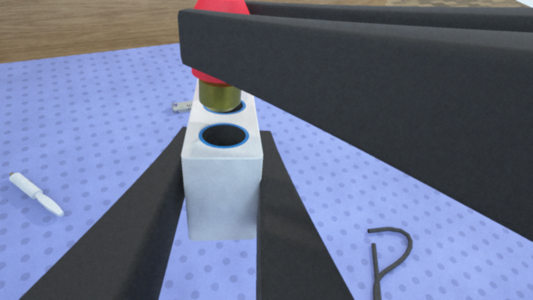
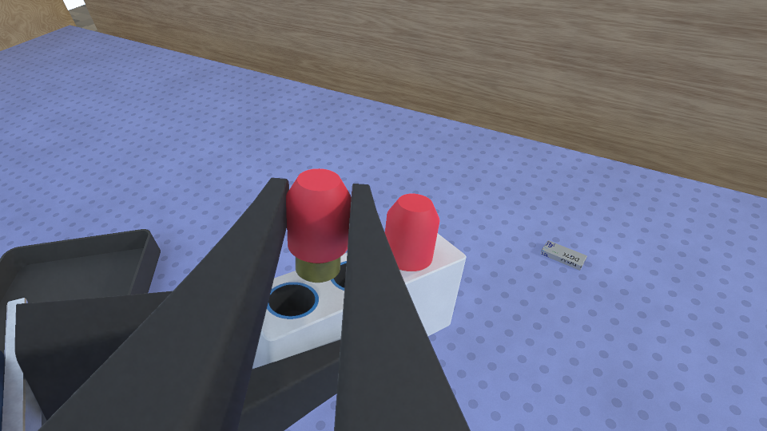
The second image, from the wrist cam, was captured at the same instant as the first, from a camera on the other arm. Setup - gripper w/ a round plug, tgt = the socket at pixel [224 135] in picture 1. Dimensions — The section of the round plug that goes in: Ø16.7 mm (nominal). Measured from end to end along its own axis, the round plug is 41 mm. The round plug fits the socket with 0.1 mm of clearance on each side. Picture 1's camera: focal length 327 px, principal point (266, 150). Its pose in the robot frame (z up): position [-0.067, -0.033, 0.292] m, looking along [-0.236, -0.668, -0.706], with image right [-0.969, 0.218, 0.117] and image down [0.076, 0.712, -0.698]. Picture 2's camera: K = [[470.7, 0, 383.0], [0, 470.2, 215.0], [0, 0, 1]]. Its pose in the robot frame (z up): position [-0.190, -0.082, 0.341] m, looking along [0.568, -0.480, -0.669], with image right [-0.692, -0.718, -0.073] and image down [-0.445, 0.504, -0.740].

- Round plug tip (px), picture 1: (219, 105)
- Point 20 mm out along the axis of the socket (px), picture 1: (223, 86)
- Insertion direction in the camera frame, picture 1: [-0.06, 0.84, 0.54]
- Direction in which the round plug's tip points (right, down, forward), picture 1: [-0.10, 0.83, 0.55]
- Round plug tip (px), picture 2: (317, 272)
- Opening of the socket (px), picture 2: (292, 299)
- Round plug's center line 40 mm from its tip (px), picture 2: (319, 181)
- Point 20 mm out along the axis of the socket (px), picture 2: (291, 257)
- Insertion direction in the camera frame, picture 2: [-0.09, 0.84, 0.54]
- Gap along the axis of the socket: 0.007 m
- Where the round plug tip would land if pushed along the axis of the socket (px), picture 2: (317, 286)
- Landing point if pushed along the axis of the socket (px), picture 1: (220, 120)

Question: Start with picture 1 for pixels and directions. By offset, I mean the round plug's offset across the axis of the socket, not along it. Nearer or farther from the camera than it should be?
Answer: farther

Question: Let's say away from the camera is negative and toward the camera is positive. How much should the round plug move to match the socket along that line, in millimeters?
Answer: +12 mm

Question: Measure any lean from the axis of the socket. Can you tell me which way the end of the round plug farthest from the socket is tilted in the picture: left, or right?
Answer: Right

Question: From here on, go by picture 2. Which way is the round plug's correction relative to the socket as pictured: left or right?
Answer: Left
